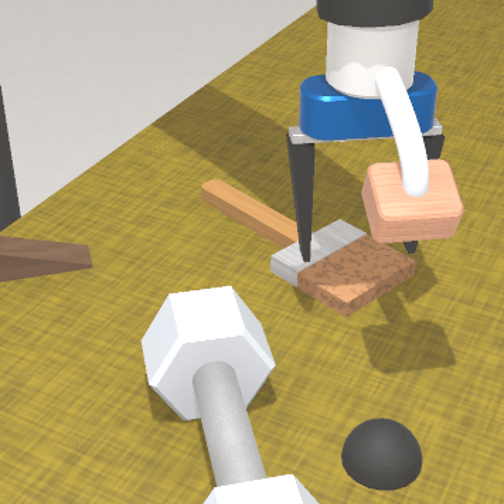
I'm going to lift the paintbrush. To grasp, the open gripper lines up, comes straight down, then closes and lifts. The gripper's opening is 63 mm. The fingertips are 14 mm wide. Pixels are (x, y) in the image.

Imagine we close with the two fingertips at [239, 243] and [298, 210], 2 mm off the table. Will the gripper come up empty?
No.
